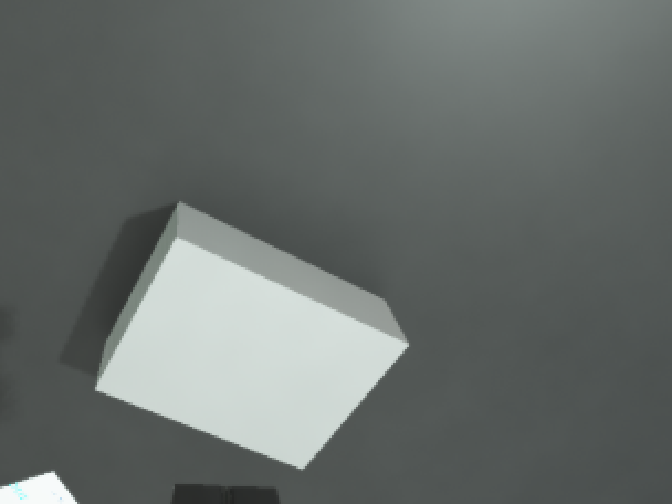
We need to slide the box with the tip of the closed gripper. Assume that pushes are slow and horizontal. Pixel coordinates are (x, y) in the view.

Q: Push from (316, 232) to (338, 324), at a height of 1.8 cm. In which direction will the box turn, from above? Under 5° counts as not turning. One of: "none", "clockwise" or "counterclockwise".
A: clockwise
